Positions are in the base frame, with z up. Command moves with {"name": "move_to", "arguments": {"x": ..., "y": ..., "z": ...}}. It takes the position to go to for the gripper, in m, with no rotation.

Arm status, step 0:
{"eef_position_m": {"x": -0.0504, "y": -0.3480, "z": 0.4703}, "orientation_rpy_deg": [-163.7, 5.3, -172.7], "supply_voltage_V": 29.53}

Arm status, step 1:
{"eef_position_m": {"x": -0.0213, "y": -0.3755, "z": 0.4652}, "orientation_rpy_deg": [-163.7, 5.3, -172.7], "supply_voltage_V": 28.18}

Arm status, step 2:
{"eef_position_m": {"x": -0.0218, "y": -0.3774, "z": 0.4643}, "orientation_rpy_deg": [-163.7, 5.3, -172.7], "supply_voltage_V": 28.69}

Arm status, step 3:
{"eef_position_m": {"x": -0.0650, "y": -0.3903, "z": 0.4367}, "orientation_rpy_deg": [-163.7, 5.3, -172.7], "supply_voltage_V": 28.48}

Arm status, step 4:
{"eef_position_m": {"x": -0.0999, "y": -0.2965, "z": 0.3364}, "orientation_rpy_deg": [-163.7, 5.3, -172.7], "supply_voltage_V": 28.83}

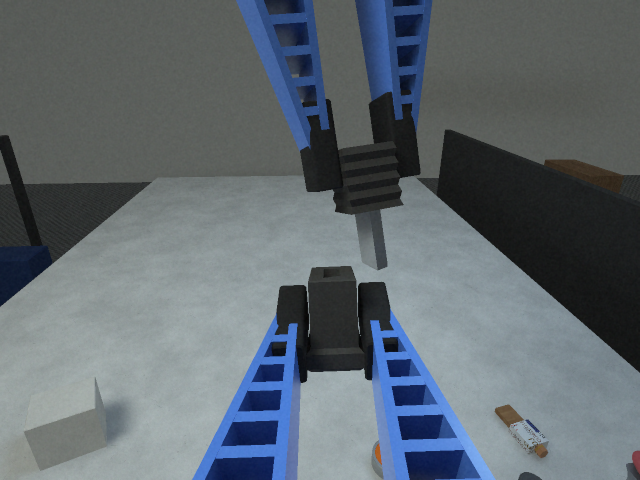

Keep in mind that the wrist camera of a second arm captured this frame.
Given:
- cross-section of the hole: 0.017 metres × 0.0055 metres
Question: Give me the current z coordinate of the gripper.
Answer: 0.3364 m

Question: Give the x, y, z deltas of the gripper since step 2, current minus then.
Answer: {"x": -0.0781, "y": 0.0809, "z": -0.1279}
